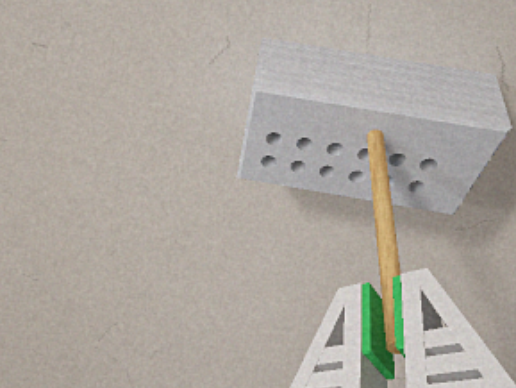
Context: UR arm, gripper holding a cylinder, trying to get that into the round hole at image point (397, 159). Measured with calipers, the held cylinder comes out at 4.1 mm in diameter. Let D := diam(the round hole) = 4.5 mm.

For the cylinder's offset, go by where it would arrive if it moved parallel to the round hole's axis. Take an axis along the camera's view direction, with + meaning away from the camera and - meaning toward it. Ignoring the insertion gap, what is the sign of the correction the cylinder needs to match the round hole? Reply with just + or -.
+
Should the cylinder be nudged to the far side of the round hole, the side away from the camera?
Yes
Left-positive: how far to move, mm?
-5.0 mm
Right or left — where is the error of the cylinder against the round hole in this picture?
Left
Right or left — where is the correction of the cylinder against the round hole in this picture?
Right
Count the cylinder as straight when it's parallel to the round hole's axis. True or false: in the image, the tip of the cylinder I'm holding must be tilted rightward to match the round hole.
True
